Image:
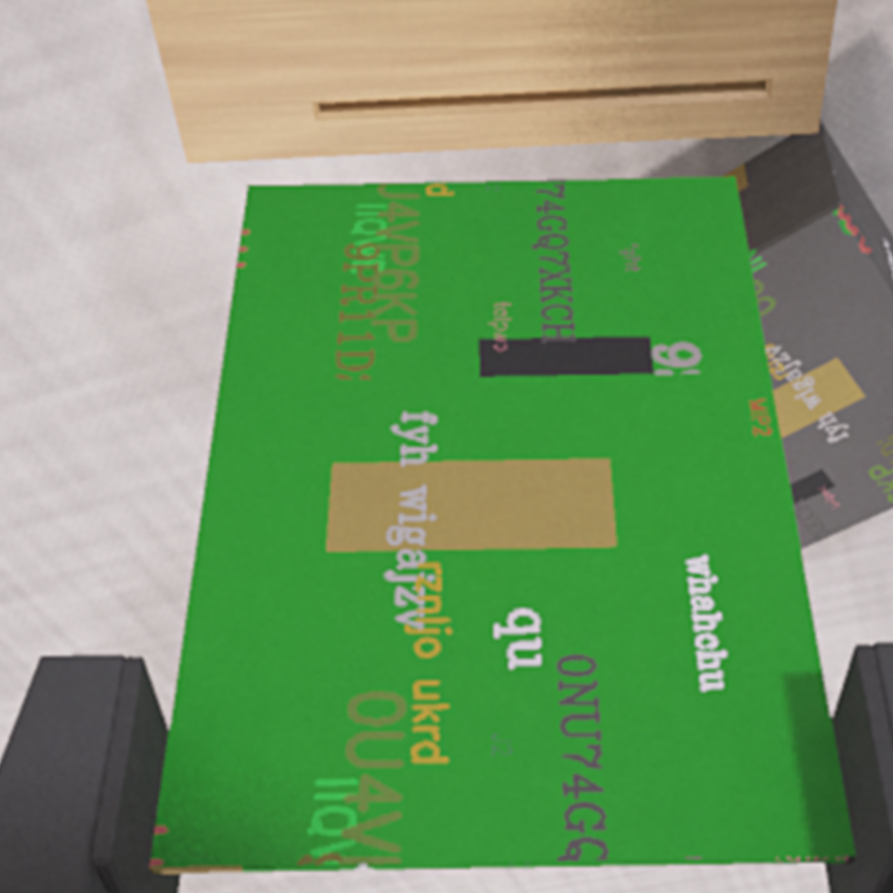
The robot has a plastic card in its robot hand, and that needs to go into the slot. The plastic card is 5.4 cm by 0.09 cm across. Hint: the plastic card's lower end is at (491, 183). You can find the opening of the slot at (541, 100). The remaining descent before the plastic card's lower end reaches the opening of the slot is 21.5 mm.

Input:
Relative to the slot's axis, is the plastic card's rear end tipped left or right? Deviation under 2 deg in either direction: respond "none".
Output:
none
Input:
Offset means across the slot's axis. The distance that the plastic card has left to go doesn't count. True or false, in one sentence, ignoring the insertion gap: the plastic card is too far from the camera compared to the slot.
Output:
False, it is not too far from the camera.
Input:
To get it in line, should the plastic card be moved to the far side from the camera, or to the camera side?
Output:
To the far side from the camera, 3.8 mm.
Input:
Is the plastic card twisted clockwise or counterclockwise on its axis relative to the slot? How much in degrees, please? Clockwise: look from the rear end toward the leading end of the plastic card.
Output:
2 deg clockwise
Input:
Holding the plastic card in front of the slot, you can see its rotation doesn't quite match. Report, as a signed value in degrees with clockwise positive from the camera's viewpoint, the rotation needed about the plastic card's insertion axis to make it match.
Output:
-2 degrees
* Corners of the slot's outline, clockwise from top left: (326, 105), (758, 84), (757, 94), (327, 115)
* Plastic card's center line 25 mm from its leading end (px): (493, 334)
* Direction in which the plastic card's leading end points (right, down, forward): [-0.01, -0.82, 0.58]
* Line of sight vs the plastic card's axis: 35 deg
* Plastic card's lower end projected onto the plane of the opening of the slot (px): (489, 73)
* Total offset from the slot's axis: 7.2 mm
